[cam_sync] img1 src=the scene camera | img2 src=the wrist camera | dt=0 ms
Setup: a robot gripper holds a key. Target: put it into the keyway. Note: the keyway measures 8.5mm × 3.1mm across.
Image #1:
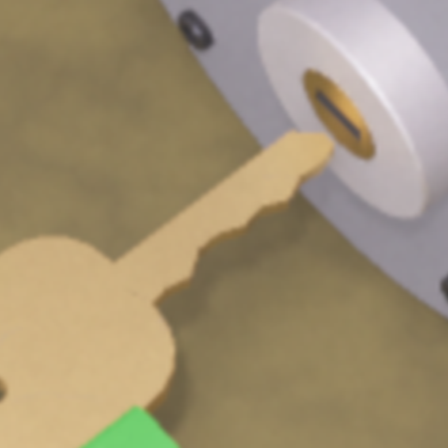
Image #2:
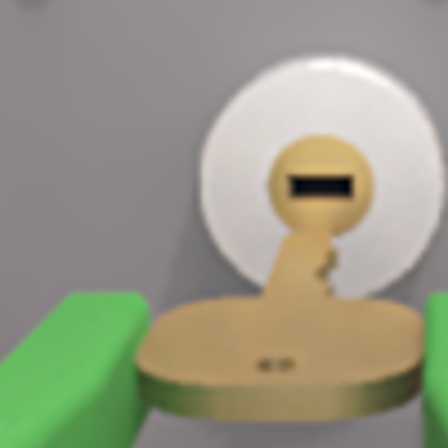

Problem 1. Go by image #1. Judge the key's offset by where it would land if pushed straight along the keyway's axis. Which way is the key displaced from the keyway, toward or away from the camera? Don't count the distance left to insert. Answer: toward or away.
away
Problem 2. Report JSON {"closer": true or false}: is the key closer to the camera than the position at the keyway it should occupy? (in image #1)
{"closer": false}
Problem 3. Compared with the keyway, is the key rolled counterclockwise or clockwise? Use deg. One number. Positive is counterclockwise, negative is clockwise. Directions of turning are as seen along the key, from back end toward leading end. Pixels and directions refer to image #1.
+1
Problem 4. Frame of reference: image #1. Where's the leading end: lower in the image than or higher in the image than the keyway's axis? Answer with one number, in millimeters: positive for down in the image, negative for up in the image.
+2.0
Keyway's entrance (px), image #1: [338, 114]
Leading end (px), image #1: [328, 143]
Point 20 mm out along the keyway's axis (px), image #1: [214, 208]
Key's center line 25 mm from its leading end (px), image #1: [174, 259]
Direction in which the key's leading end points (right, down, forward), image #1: [0.77, -0.58, 0.26]
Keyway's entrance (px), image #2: [321, 186]
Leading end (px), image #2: [316, 238]
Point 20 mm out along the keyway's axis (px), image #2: [309, 225]
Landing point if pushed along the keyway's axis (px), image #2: [317, 235]
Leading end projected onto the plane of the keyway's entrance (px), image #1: [335, 137]
